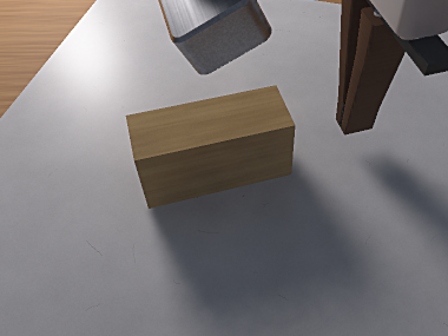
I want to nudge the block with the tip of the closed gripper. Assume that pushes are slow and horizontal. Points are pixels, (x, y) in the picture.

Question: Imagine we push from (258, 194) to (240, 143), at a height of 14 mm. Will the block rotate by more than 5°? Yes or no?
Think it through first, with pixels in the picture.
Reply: In the picture, it goes mostly up.
The center of mass is at (212, 146). Projected to the push's height, it's at (213, 154).
The push's line passes right of the center of mass.
Pushing up, right of the center of mass, turns it counterclockwise.
Answer: Yes
